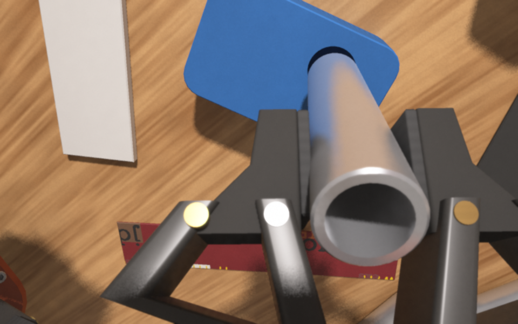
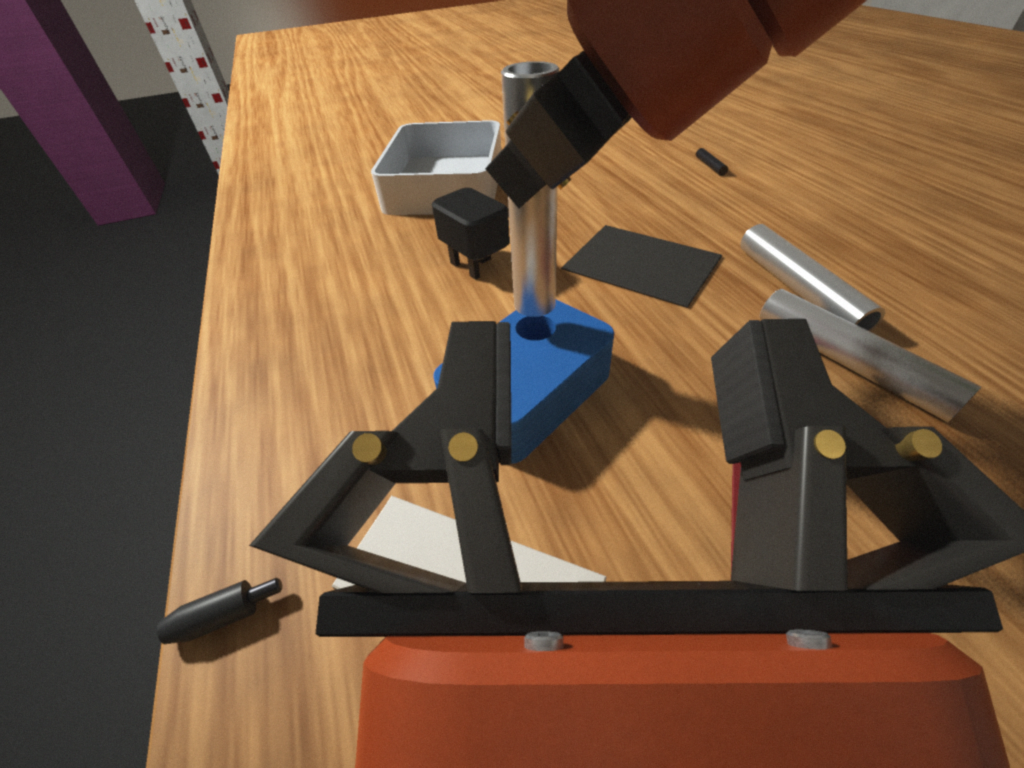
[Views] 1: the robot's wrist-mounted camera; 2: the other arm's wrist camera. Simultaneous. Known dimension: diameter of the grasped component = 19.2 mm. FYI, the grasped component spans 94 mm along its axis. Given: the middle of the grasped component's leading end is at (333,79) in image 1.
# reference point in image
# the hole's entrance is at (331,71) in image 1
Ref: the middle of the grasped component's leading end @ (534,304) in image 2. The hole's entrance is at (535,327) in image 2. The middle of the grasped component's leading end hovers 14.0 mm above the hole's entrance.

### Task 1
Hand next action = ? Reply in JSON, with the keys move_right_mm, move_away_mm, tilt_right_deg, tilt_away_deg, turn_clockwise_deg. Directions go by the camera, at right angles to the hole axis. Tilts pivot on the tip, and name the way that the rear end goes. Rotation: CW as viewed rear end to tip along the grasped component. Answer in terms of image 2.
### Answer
{"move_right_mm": 0.1, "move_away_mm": 0.0, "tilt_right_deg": 0, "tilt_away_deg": -1, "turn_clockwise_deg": 0}
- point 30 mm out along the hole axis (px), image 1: (335,91)
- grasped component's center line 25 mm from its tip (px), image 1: (338,99)
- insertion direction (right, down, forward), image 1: [0.11, -0.43, 0.90]
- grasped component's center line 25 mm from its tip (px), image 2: (533,256)
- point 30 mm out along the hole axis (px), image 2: (534,274)
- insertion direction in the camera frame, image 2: [0.05, 0.70, 0.72]
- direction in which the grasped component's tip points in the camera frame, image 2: [0.05, 0.70, 0.71]
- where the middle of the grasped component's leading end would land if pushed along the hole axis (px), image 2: (535,327)
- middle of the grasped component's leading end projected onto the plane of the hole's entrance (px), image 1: (331,70)
